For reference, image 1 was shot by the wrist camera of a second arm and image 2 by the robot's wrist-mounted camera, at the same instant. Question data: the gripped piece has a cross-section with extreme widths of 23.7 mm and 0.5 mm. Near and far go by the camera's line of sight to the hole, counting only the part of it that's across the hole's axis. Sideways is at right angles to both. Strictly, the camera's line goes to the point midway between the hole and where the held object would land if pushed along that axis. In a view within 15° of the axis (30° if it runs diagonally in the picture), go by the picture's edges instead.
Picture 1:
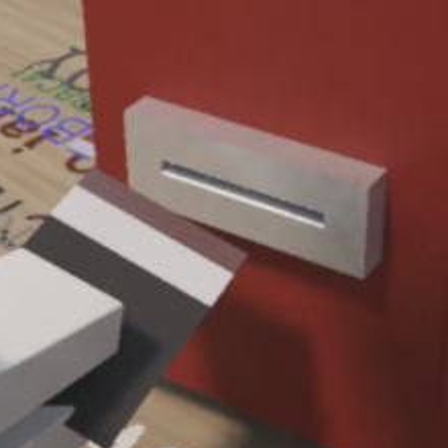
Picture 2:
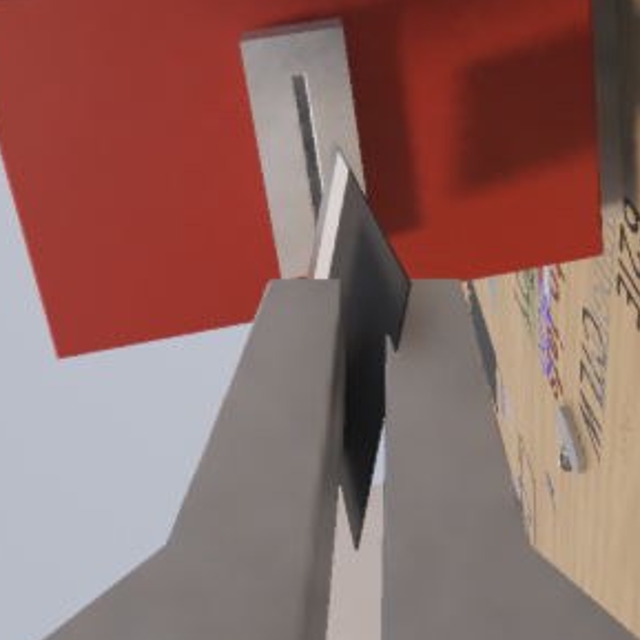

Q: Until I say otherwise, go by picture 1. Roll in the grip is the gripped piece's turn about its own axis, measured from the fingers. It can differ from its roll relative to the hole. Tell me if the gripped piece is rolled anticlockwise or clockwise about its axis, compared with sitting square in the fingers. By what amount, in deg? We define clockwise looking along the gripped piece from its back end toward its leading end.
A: Clockwise, 11.3 degrees
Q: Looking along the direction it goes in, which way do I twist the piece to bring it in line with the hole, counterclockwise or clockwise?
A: Twist it 18.9° counterclockwise.
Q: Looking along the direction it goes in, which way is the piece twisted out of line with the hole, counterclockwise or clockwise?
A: It's twisted 18.9° clockwise out of line.
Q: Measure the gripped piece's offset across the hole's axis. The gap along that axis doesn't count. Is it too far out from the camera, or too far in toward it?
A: Too far out from the camera, 4 mm.
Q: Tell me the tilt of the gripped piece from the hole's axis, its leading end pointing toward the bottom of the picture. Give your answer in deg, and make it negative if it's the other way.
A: -8.7
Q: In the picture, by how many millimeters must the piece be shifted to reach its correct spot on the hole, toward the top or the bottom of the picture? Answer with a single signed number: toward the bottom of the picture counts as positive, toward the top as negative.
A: +4 mm
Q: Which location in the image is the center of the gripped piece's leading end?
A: x=168, y=210
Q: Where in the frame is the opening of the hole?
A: x=239, y=192
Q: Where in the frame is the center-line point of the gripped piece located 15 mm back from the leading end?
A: x=107, y=286
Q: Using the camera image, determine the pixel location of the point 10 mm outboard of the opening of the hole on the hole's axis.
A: x=198, y=229
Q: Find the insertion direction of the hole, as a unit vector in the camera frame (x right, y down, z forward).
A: [0.56, -0.46, 0.69]
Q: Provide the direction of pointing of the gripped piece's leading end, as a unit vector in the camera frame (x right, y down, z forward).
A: [0.49, -0.60, 0.63]
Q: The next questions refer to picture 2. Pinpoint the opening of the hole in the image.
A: x=311, y=158
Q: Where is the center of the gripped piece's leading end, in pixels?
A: x=318, y=226
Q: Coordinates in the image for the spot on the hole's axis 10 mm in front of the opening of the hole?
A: x=311, y=194
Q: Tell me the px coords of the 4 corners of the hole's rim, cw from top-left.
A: x=292, y=77, x=304, y=75, x=328, y=234, x=317, y=236
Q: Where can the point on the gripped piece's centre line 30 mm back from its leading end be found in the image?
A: x=371, y=385
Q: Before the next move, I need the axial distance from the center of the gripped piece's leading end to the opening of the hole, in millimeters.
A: 8 mm
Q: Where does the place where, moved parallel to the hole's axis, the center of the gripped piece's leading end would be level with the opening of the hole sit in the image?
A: x=317, y=194
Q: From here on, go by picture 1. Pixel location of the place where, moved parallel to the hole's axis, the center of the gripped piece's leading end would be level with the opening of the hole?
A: x=203, y=181
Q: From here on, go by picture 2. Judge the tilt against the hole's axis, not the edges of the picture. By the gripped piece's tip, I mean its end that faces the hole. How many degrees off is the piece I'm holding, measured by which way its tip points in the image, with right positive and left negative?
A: -8.2°
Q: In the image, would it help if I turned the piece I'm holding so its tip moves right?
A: Yes
